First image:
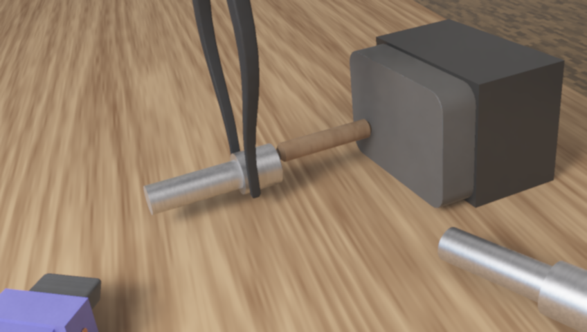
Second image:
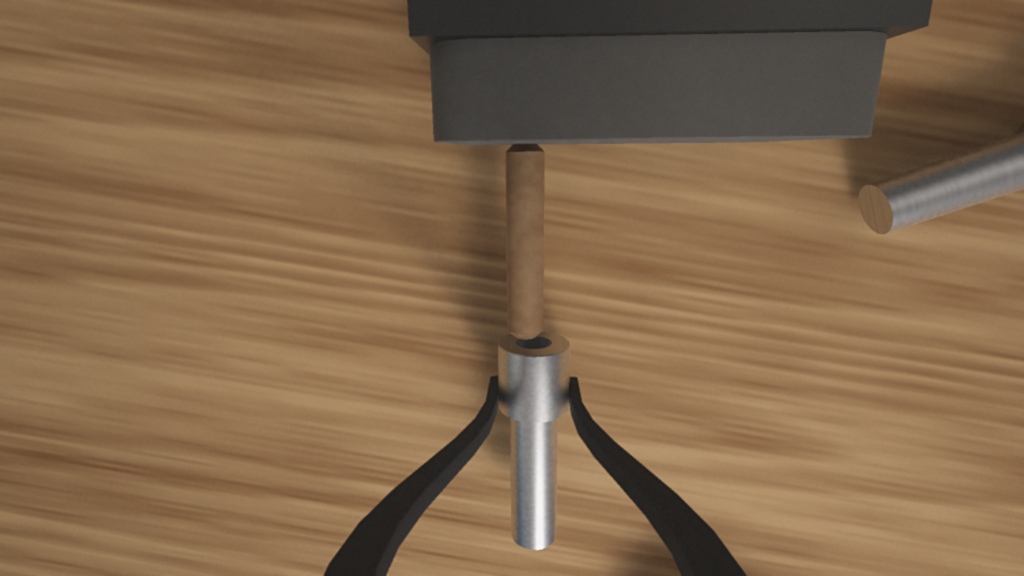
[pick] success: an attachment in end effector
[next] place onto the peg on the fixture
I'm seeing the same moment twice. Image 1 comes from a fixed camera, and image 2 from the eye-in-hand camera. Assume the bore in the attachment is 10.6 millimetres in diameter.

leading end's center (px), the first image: (274, 163)
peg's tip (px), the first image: (278, 153)
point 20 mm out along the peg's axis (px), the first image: (241, 164)
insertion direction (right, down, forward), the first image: [0.91, -0.27, 0.32]
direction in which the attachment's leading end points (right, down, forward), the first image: [0.91, -0.27, 0.32]
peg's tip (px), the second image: (525, 335)
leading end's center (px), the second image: (533, 342)
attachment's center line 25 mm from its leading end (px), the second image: (533, 419)
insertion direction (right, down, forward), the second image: [-0.01, -0.97, -0.25]
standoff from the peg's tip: 3.4 mm
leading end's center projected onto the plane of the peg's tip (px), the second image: (533, 331)
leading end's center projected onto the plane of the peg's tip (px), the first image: (281, 161)
